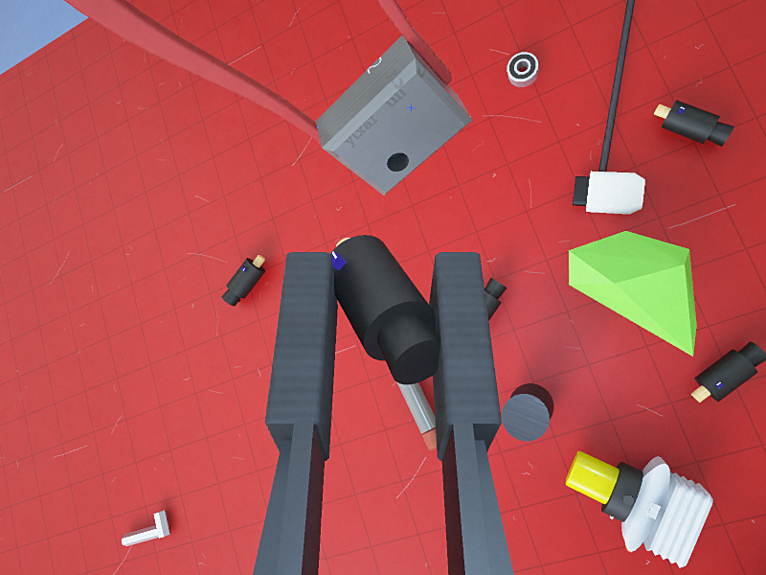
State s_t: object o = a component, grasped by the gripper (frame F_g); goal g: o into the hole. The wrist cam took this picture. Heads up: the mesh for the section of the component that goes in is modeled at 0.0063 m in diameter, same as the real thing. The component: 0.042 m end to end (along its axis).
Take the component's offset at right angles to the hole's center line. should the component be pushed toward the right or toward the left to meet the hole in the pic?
toward the right

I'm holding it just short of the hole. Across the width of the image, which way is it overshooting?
To the left.

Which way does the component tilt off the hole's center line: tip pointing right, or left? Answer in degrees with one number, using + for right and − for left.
-13

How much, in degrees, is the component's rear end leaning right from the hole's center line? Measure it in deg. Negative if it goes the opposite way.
13

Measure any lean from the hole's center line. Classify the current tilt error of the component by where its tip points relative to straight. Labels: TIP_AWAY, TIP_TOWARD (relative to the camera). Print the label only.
TIP_AWAY

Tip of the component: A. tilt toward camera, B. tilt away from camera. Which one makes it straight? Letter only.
A

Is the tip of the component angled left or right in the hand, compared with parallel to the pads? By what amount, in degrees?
23° left
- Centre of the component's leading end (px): (346, 247)
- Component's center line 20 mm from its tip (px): (377, 295)
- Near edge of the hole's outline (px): (395, 153)
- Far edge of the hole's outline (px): (400, 171)
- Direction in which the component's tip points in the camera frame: [-0.40, -0.60, 0.69]
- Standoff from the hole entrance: 29.2 mm
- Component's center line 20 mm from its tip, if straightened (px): (360, 307)
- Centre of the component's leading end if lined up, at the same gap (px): (423, 229)
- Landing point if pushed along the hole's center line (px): (330, 178)
